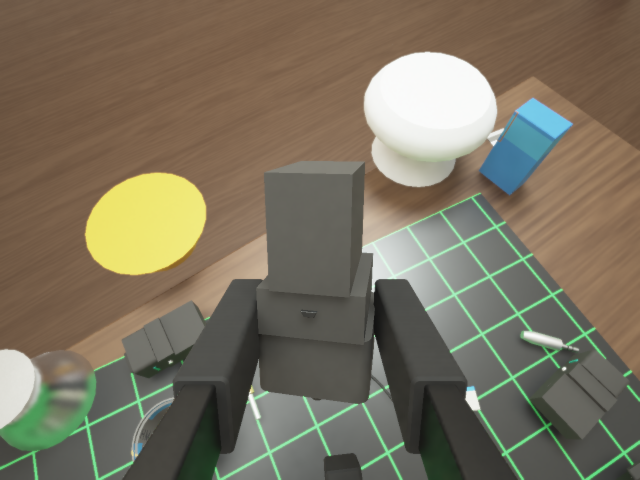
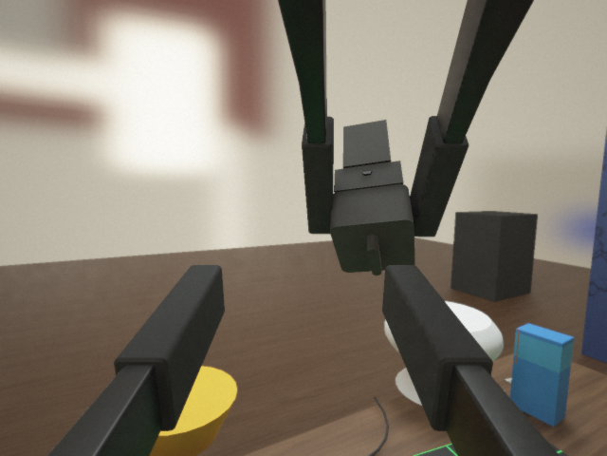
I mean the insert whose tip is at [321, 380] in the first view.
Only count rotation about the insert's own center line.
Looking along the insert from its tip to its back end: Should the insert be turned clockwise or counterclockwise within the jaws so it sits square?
Clockwise
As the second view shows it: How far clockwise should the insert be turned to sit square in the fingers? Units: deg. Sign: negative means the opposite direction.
11
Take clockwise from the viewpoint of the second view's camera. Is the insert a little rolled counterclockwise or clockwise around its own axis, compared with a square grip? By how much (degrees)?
Counterclockwise, 11 degrees
